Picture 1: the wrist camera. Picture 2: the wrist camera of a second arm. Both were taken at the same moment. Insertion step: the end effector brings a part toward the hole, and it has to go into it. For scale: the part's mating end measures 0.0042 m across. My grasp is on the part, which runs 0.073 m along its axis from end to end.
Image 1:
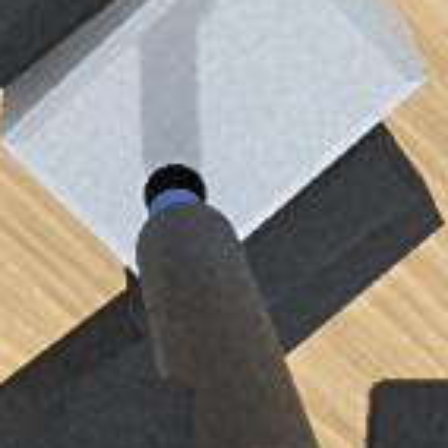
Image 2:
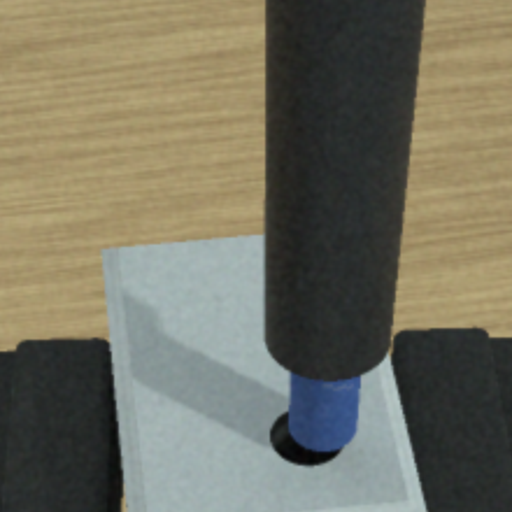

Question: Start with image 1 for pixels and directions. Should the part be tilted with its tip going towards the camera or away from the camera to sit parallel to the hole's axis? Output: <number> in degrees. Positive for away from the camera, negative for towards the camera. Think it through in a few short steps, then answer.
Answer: Tip at [176, 215]
30 mm back along its center line: [223, 373]
If it were straight, that would be at [188, 395]
The difference has a component of 18.5 px towards the camera
At about 14.4 px/mm, that's 18.5 / 14.4 = 1.3 mm
Its back end leans asin(1.3 / 30) = 2° that way, so its tip points away from the camera
Final answer: -2
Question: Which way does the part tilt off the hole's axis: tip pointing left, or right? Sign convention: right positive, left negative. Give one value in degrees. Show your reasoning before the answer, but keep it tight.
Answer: Tip at [176, 215]
30 mm back along its center line: [223, 373]
If it were straight, that would be at [188, 395]
The difference has a component of 36.6 px right
At about 16.01 px/mm, that's 36.6 / 16.01 = 2.3 mm
Its back end leans asin(2.3 / 30) = 4° that way, so its tip points left
Final answer: -4
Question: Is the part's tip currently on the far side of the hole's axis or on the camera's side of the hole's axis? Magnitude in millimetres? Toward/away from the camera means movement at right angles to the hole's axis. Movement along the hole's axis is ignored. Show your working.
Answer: Image 1: tip at [176, 215], hole at [175, 194]
Image 2: tip at [322, 427], hole at [307, 436]
Let g be the gap along the axis, d the offset away from image 1's camera, and s the offset to the right in image 1
s ≈ 0.0 mm
In image 1 it looks 1.6 mm out along the axis: 0.36 g + 0.93 d = 1.6
In image 2 it looks 0.6 mm out along the axis: 0.63 g - 0.38 d + 0.68 s = 0.6
Solving: g = 1.6 mm, d = 1.1 mm
Final answer: 1.1 mm to the far side
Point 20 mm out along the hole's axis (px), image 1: [182, 304]
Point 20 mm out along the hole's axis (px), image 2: [318, 202]
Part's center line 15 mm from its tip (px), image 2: [332, 240]
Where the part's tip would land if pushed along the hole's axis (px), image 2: [321, 443]
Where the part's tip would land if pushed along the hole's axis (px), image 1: [175, 207]
